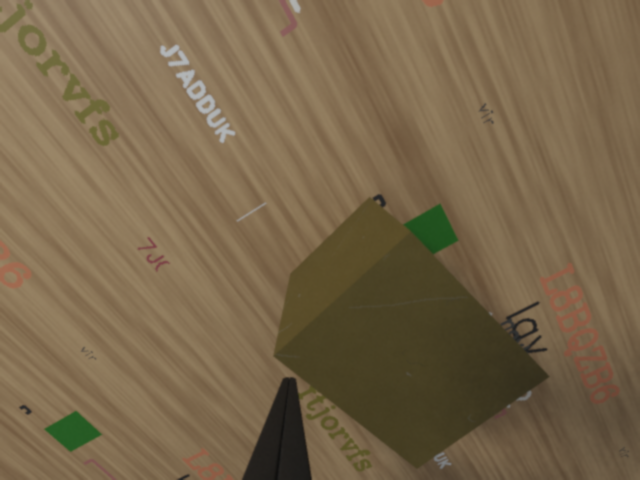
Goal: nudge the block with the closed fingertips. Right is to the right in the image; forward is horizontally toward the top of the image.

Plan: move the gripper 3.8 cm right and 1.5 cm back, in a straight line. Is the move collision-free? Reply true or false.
true

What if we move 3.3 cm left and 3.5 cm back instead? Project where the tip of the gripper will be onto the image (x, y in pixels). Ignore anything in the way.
[221, 441]
